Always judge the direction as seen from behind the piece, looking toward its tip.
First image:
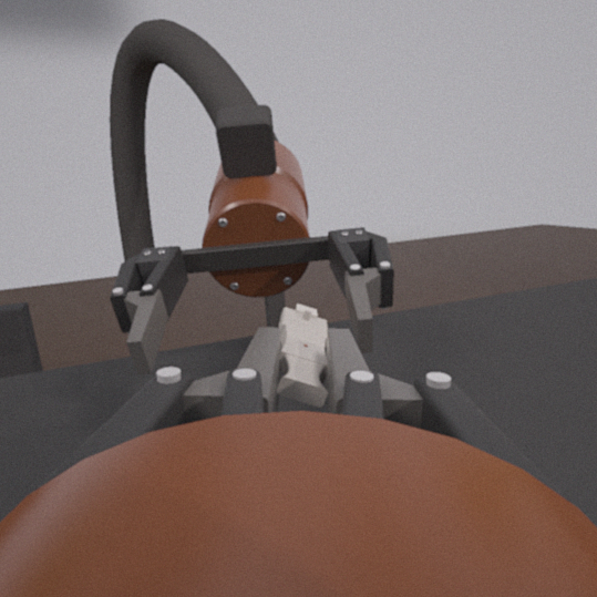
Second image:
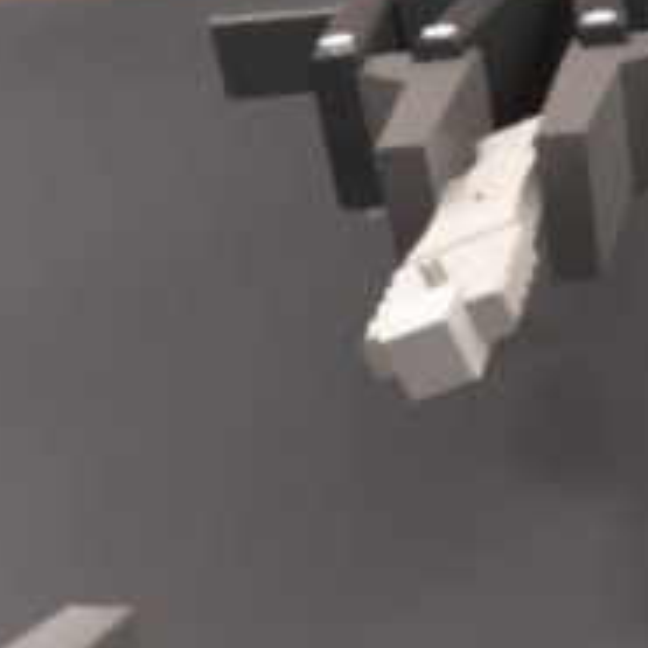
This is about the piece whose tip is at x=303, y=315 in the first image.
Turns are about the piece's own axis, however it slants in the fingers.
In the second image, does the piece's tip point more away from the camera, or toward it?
Toward

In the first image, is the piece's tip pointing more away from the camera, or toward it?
Away

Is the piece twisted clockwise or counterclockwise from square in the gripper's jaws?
Clockwise
